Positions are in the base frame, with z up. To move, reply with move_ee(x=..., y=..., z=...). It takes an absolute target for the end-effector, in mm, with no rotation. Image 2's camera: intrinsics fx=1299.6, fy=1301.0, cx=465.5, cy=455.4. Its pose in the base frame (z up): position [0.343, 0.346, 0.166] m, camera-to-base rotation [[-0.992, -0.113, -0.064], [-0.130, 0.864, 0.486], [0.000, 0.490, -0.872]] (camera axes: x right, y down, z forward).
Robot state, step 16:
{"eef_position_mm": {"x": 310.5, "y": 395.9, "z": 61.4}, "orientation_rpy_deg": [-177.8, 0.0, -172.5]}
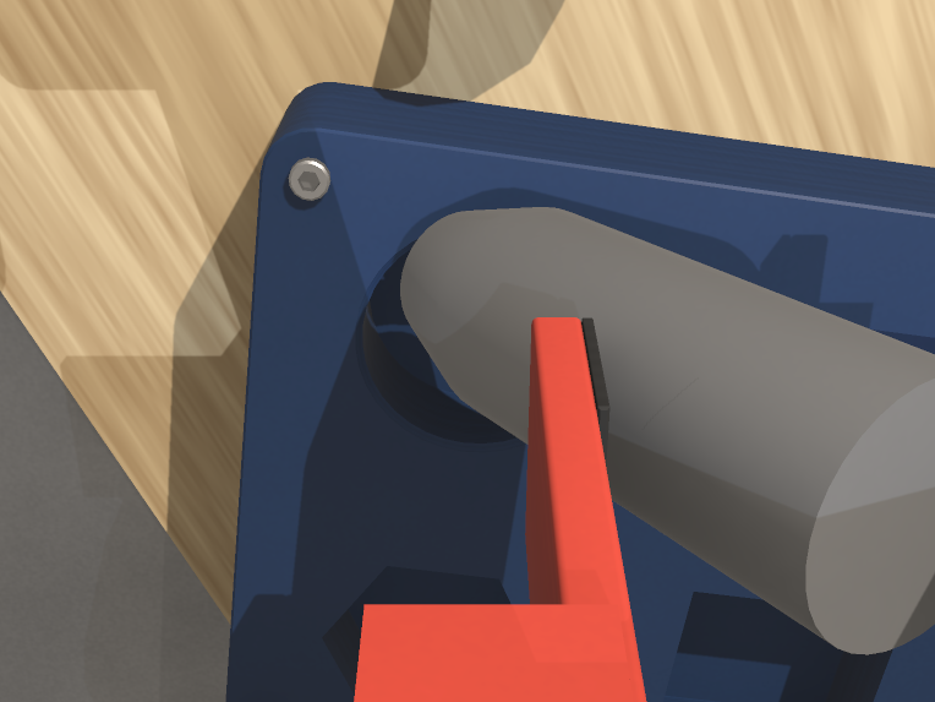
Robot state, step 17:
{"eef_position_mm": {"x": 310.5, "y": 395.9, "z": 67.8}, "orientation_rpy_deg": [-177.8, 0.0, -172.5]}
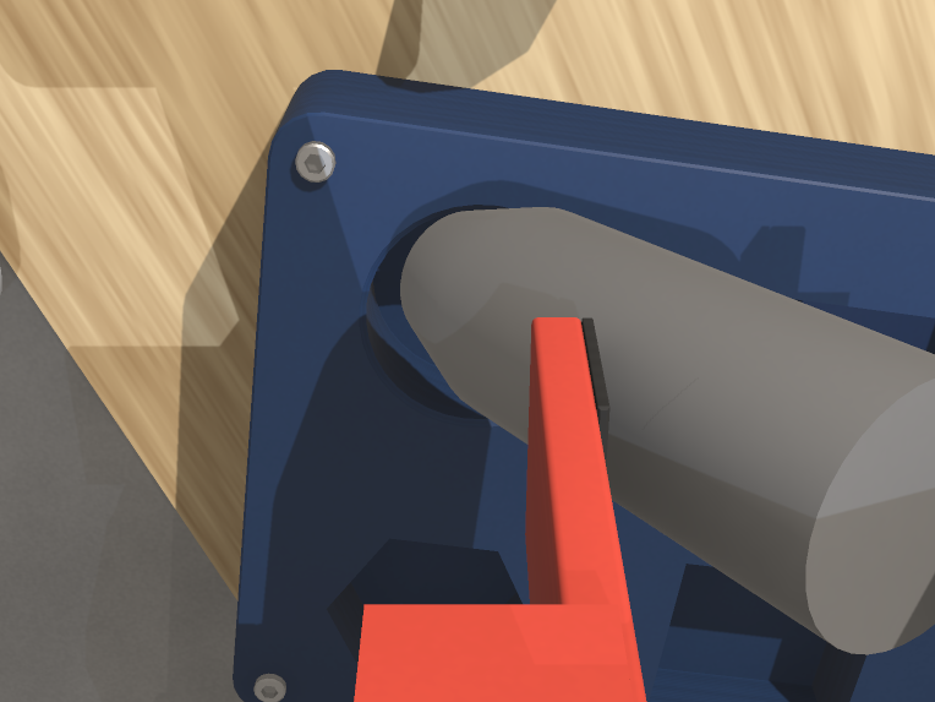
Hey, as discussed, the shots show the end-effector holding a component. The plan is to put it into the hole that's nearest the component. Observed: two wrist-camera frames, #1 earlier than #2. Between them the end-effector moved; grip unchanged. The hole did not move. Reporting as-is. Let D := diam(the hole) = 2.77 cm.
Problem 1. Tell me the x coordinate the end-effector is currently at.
310.5 mm
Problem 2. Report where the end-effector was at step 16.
{"x": 310.5, "y": 395.9, "z": 61.4}
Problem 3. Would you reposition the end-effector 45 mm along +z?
move_ee(x=310.5, y=395.9, z=112.8)
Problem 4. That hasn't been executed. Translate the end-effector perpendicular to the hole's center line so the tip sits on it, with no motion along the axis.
move_ee(x=307.2, y=405.1, z=67.8)
